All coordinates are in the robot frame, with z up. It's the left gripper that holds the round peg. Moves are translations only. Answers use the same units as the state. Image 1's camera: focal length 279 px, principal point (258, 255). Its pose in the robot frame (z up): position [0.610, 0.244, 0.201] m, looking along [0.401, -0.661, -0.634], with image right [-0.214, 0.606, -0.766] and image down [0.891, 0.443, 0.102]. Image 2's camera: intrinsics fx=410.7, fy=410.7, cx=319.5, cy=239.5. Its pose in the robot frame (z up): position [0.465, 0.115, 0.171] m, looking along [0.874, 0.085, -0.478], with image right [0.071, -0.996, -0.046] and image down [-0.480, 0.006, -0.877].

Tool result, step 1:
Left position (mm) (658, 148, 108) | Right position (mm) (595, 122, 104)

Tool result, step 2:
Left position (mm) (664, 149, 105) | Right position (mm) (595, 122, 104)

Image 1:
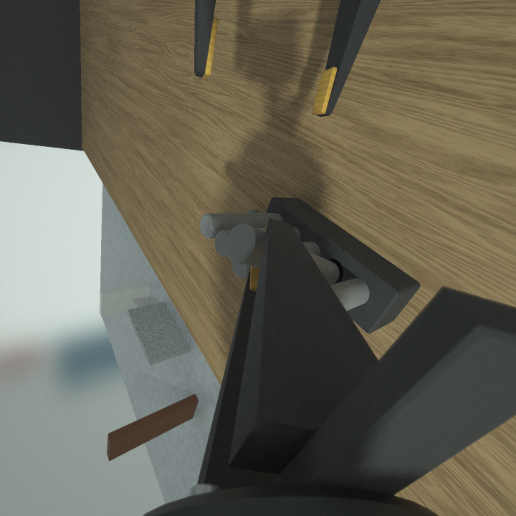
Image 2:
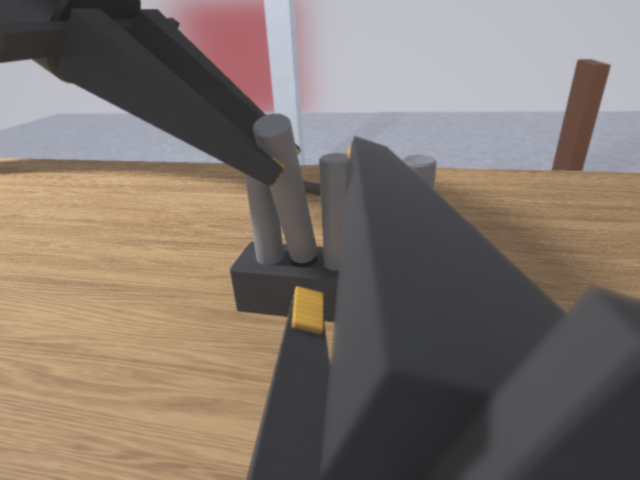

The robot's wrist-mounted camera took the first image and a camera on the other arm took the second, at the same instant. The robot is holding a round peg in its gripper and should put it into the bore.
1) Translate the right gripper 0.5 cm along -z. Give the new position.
(595, 122, 99)

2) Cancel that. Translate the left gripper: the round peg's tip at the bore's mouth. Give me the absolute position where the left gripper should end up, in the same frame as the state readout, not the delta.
(663, 149, 101)
